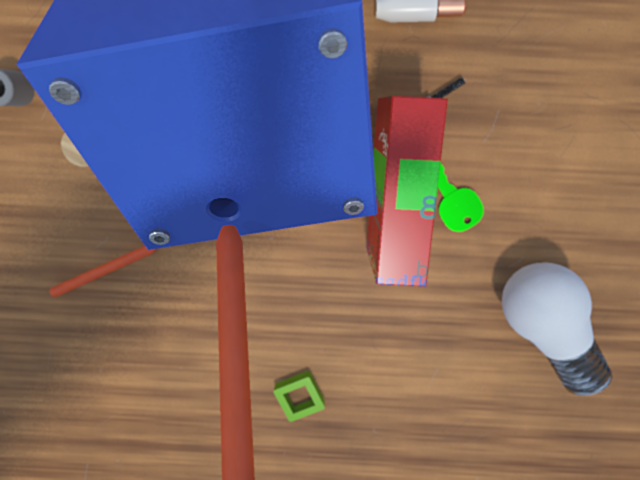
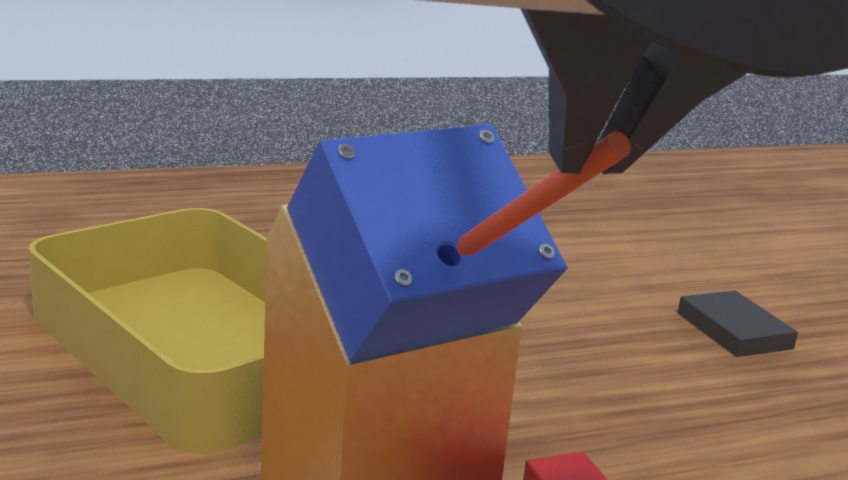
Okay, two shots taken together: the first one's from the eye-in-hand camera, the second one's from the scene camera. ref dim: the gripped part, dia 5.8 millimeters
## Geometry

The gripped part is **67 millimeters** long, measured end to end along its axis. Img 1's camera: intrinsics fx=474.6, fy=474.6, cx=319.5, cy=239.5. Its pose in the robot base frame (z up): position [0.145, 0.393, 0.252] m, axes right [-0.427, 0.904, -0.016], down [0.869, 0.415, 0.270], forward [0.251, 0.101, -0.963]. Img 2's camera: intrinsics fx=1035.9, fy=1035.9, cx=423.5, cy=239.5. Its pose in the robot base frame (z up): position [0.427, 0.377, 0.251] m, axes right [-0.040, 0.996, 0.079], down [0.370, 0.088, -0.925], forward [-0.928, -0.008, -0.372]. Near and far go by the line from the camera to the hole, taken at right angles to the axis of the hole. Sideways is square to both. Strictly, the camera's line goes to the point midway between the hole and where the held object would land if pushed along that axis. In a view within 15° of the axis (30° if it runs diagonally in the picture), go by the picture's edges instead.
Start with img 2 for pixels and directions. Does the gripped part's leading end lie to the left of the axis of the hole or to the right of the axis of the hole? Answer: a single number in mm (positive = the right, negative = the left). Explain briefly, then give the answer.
Tip at (462, 249), hole at (450, 253)
Gap along the axis ≈ 4.4 mm
Pushed straight in, it lands at (455, 258)
Its miss has a component of 6.8 px to the right
Scale that way ≈ 3.8 px/mm
Offset = 6.8 / 3.8 = 1.8 mm
Answer: 1.8

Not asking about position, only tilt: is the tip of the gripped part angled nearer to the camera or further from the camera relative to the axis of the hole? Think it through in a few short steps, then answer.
Tip at (462, 249)
50 mm back along its center line: (573, 175)
If it were straight, that would be at (552, 129)
The difference has a component of 19.5 px nearer to the camera
At about 2.95 px/mm, that's 19.5 / 2.95 = 6.6 mm
Its tail end leans asin(6.6 / 50) = 8° that way, so its tip points further from the camera
Answer: Further

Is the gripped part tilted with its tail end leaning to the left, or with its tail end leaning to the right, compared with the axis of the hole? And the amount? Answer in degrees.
11 degrees right

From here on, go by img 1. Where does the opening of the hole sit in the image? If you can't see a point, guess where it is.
(223, 210)

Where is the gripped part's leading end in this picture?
(228, 228)

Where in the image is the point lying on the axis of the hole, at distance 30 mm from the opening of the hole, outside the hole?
(216, 327)

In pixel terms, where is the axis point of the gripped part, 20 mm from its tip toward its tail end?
(232, 314)

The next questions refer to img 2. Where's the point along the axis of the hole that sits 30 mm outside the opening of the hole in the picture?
(499, 187)

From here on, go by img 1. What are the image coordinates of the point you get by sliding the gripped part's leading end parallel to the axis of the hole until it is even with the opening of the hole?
(229, 214)

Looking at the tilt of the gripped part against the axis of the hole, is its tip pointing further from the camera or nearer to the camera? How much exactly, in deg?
13 degrees nearer

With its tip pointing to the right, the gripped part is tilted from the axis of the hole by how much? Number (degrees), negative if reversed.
-5

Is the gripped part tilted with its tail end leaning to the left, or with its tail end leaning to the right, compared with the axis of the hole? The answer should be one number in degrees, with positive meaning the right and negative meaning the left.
5
